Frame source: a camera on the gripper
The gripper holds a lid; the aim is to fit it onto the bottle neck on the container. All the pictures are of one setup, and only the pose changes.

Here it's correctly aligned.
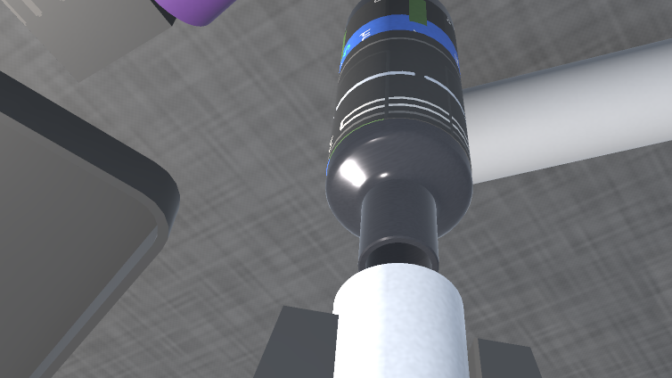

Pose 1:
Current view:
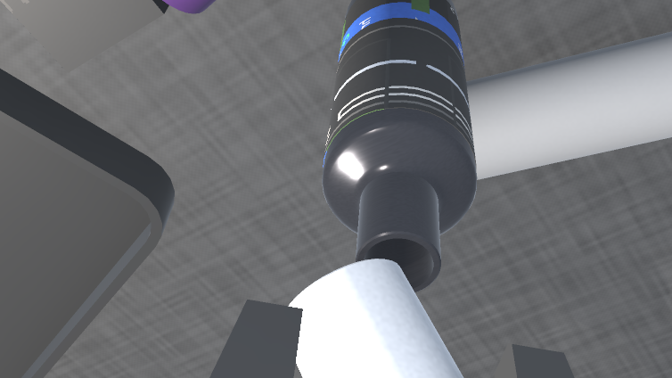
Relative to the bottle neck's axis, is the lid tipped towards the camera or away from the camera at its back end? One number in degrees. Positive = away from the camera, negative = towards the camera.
+19

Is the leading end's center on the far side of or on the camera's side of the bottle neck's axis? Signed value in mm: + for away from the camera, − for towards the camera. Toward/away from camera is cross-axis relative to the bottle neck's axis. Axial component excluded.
+1.9

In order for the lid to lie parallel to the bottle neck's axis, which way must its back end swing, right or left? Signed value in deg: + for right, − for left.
-29
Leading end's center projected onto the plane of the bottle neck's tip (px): (343, 272)
